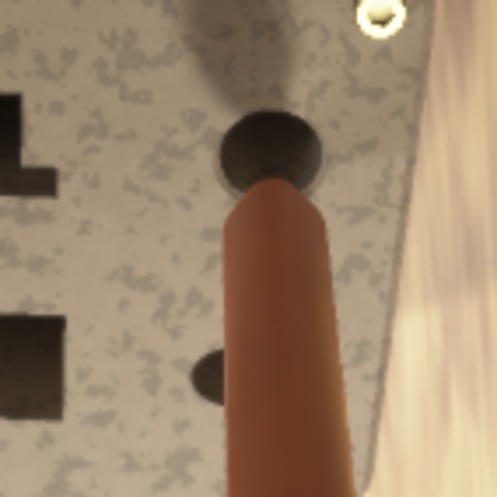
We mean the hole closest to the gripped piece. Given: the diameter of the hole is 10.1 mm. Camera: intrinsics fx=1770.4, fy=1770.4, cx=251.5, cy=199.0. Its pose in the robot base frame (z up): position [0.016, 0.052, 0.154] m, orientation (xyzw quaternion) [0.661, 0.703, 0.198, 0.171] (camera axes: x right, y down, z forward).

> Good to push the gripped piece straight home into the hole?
Yes. It's lined up and straight, so guide it straight in.
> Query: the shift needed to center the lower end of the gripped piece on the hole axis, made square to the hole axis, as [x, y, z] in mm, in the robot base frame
[0.1, 0.1, 0.0]
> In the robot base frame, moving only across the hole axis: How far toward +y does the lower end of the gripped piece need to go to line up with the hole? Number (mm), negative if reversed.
0.1
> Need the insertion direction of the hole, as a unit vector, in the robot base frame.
[0.00, 0.00, -1.00]
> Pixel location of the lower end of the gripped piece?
(272, 203)
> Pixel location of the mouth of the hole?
(271, 159)
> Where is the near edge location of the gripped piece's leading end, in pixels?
(271, 178)
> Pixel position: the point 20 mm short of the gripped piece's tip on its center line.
(280, 325)
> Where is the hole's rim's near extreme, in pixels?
(268, 113)
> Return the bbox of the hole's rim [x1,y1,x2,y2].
[219, 113, 323, 203]
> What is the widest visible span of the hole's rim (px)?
104
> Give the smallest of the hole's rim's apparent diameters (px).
90
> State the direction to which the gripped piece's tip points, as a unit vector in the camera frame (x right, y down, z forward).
[-0.02, -0.50, 0.86]
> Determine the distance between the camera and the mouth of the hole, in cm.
17.2 cm
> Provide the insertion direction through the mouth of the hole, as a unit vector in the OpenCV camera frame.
[-0.02, -0.51, 0.86]
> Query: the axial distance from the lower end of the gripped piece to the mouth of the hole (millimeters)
8.7
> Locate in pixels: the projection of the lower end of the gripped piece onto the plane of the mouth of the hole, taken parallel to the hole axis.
(269, 158)
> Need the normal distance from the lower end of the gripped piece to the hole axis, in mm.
0.2
